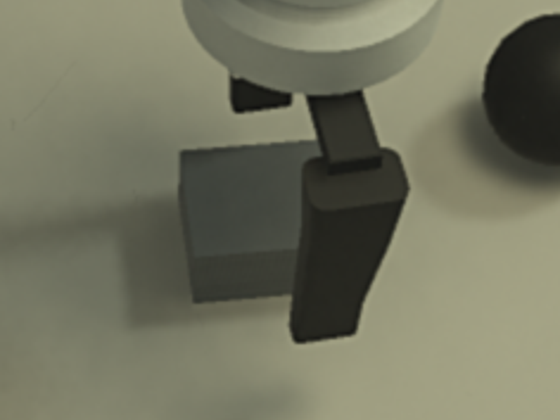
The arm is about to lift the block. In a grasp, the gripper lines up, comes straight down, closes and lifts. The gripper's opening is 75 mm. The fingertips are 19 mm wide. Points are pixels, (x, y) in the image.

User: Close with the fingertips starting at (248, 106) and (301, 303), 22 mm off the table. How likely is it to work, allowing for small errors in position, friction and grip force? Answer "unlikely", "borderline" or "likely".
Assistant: borderline
